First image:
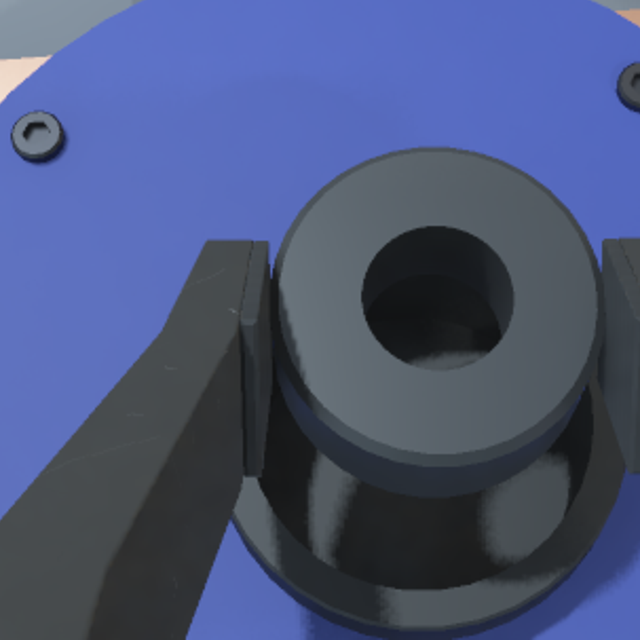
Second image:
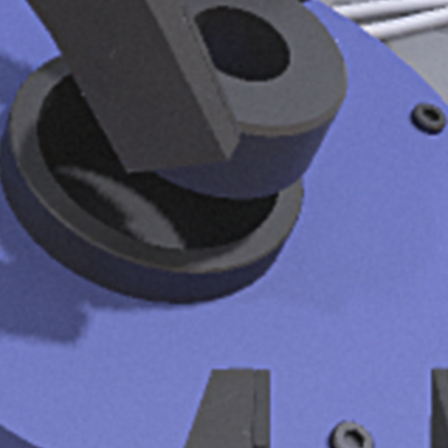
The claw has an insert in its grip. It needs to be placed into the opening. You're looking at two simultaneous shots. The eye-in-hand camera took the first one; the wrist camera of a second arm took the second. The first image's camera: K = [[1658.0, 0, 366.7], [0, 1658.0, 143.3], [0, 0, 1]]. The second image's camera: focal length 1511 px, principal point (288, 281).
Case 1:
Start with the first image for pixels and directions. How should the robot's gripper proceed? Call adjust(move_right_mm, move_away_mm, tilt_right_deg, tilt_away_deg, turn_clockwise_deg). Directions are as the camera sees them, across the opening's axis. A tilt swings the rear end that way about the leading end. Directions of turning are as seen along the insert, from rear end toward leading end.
adjust(-0.3, -4.7, -1, 0, 0)
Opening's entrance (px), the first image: (419, 413)
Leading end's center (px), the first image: (430, 340)
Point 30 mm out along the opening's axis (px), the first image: (428, 330)
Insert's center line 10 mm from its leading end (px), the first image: (435, 311)
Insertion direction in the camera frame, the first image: [0.00, 0.42, 0.91]
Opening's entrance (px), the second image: (161, 150)
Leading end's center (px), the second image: (210, 112)
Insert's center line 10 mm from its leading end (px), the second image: (230, 65)
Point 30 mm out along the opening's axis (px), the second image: (221, 10)
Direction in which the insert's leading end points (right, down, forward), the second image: [-0.34, 0.61, 0.72]
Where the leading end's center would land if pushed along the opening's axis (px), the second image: (185, 167)
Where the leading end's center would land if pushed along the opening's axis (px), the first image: (426, 374)
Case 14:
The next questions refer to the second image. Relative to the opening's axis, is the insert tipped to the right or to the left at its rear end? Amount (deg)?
Left, 1°
